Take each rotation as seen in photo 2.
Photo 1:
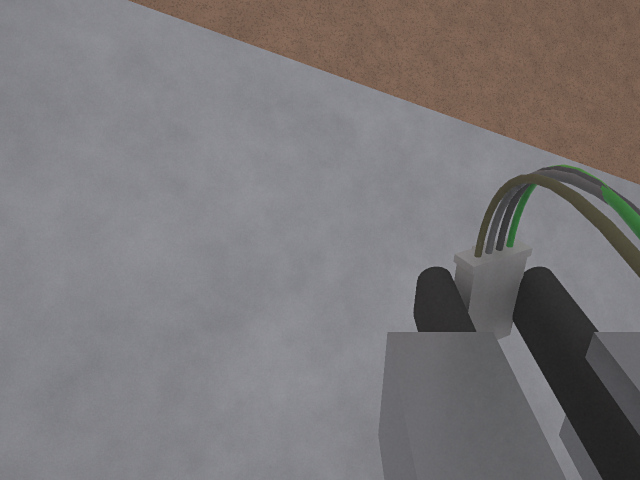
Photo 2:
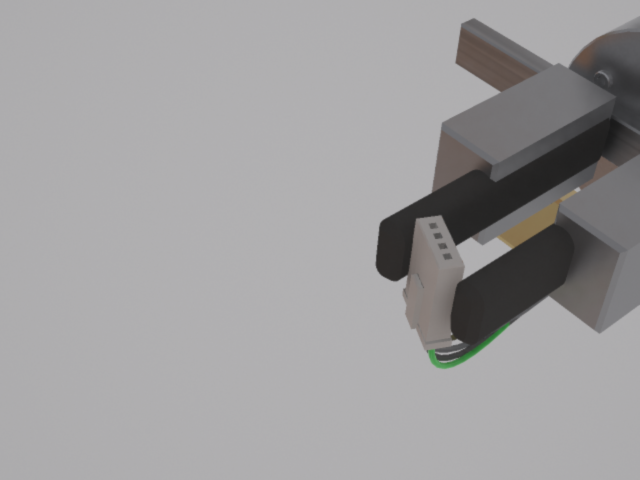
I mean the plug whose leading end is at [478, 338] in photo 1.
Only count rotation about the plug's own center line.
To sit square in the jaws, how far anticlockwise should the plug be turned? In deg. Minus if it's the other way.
26
